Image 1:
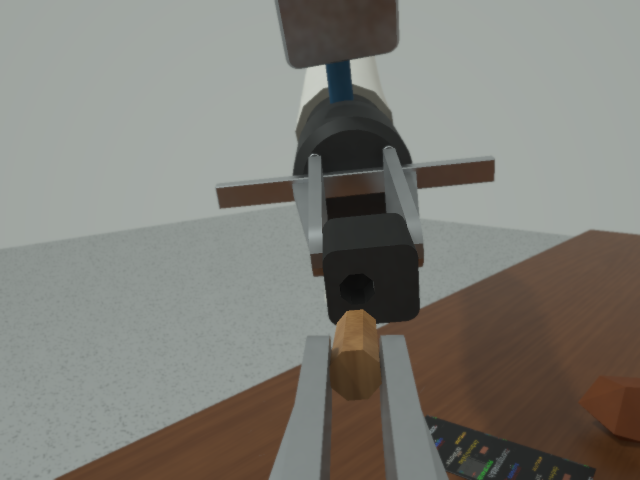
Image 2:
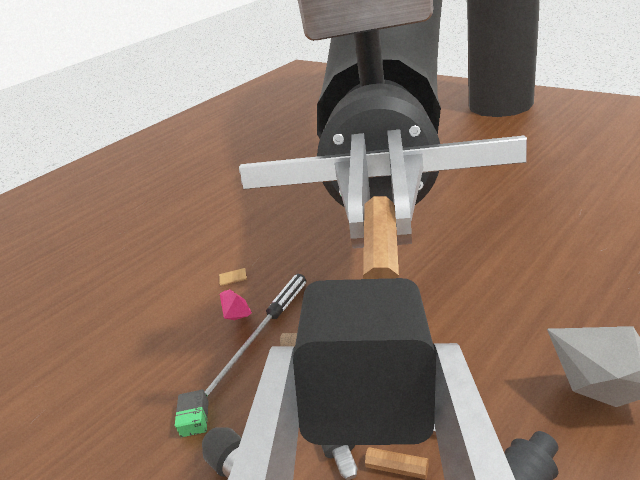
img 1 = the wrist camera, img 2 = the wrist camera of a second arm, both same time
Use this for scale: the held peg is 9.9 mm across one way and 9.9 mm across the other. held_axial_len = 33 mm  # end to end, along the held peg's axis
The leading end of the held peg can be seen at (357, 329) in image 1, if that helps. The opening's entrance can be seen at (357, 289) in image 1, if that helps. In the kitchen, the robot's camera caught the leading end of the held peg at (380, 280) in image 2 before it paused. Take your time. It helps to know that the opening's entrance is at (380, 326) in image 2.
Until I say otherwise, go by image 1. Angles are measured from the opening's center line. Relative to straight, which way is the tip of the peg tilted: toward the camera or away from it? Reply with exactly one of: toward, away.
away
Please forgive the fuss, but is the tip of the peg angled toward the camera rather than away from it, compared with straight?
No
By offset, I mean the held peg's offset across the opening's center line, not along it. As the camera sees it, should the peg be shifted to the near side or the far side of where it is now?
the far side
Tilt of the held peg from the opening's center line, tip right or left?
Right
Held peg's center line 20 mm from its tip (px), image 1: (356, 353)
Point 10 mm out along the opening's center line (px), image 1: (359, 306)
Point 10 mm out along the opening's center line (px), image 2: (378, 306)
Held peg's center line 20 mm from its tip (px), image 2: (380, 234)
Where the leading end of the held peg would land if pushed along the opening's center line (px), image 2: (385, 322)
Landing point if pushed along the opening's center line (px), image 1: (352, 286)
